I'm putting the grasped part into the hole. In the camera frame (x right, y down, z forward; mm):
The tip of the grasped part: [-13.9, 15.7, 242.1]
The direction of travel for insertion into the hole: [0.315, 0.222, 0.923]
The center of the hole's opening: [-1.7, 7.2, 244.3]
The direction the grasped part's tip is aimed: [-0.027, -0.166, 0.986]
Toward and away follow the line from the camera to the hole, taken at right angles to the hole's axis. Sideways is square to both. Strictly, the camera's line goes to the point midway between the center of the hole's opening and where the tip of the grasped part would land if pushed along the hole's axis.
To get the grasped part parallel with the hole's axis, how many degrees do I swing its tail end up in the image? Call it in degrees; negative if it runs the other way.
11.0
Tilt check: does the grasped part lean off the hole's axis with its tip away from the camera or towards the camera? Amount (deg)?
away, 28.3°
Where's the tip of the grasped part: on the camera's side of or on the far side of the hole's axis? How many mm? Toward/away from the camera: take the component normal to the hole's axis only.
far side, 5.9 mm
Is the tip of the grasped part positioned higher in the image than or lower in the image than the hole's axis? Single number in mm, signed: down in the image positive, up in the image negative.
13.2
